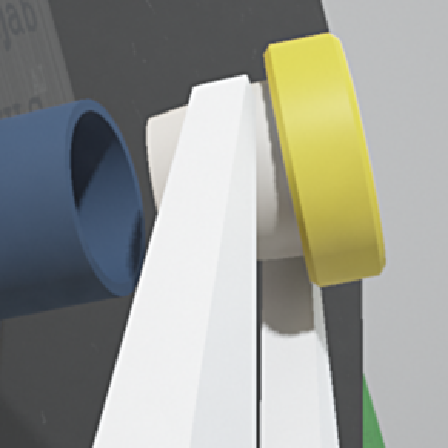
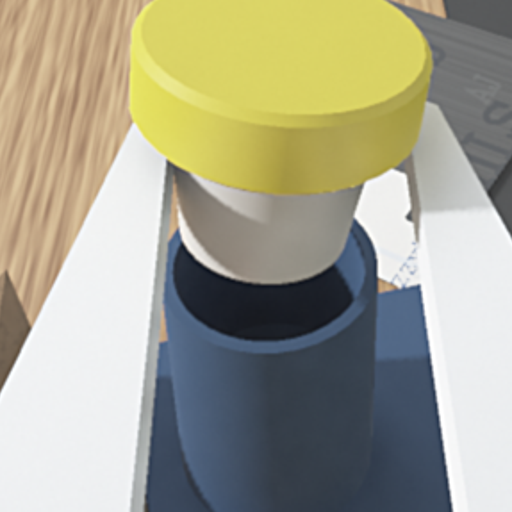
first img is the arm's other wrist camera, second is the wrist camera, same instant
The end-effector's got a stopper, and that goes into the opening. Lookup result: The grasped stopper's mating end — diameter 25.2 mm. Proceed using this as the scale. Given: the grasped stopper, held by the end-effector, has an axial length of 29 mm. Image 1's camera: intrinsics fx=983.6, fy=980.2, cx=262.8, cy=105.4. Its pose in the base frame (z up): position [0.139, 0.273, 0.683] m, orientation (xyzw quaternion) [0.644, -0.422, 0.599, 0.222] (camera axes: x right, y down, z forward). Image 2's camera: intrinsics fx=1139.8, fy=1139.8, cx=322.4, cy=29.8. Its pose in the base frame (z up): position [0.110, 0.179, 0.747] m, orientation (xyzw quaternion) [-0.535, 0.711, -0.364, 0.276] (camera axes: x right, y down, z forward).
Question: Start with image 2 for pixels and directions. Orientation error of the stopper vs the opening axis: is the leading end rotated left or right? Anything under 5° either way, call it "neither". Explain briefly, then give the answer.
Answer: Leading end at [263, 226]
20 mm back along its center line: [277, 96]
If it were straight, that would be at [258, 106]
The difference has a component of 20.0 px right
At about 8.37 px/mm, that's 20.0 / 8.37 = 2.4 mm
Its back end leans asin(2.4 / 20) = 7° that way, so its leading end points left
Final answer: left
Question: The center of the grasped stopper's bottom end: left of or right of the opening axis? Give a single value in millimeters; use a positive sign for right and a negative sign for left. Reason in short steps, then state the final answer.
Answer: Leading end at [263, 226], opening at [269, 264]
Gap along the axis ≈ 9.3 mm
Pushed straight in, it lands at [266, 275]
Its miss has a component of 3.6 px left
Scale that way ≈ 7.45 px/mm
Offset = 3.6 / 7.45 = 0.5 mm
Final answer: -0.5
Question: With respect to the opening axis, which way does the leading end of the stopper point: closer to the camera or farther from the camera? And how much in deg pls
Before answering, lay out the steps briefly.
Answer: If it were straight, the stopper would be seen about 45° from end-on
It's seen about 51° from end-on
Its back end leans 51 - 45 = 6° farther from the camera, so its leading end points closer to the camera
Final answer: 6° closer
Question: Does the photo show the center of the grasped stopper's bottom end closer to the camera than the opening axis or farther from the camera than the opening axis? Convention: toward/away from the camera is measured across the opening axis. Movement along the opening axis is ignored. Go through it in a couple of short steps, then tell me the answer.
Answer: Image 2: leading end at [263, 226], opening at [269, 264]
Image 1: leading end at [165, 191], opening at [108, 196]
Let g be the gap along the axis, d the offset away from image 2's camera, and s the offset to the right in image 2
s ≈ -0.5 mm
In image 2 it looks 4.9 mm out along the axis: 0.68 g + 0.73 d = 4.9
In image 1 it looks 8.1 mm out along the axis: 0.94 g + 0.25 d + 0.25 s = 8.1
Solving: g = 9.3 mm, d = -1.9 mm
Final answer: closer
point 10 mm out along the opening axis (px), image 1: [172, 182]
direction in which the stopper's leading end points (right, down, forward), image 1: [-0.98, 0.20, 0.03]
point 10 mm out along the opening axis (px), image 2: [266, 211]
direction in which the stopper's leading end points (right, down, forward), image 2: [-0.11, 0.87, 0.49]
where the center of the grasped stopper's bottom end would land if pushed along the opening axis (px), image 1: [105, 204]
